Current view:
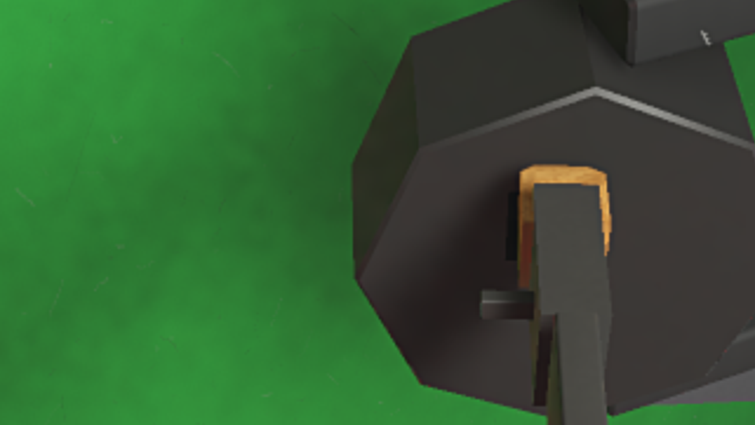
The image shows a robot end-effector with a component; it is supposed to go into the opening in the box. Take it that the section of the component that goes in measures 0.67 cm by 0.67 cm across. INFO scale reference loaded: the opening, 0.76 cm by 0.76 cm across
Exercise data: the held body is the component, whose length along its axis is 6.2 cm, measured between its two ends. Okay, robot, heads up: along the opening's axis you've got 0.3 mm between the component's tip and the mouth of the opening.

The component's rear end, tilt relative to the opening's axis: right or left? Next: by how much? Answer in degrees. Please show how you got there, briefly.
Tip at (558, 186)
20 mm back along its center line: (571, 361)
If it were straight, that would be at (588, 361)
The difference has a component of 16.5 px left
At about 13.78 px/mm, that's 16.5 / 13.78 = 1.2 mm
Its rear end leans asin(1.2 / 20) = 3° that way, so its tip points right
Final answer: Left, 3°
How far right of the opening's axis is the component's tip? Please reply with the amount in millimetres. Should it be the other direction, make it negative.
1.1
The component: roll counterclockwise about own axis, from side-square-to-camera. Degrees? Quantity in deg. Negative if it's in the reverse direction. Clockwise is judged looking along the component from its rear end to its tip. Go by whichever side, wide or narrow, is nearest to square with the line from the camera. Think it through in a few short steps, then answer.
Across its tip, its midline runs from (533, 186) to (584, 187)
Square to the camera, that would run from (533, 188) to (584, 184)
So it's rolled about 7° clockwise
Final answer: -7
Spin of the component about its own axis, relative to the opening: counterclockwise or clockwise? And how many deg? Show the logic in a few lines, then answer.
Across its tip, its midline runs from (533, 186) to (584, 187)
Matched to the opening, that would run from (533, 186) to (584, 187)
So it's rolled about 0°
Final answer: 0°
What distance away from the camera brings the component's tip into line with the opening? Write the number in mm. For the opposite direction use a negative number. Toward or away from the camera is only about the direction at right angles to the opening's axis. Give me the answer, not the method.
4.3
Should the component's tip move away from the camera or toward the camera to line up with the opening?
Away
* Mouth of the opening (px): (551, 226)
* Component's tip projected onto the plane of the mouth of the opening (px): (558, 184)
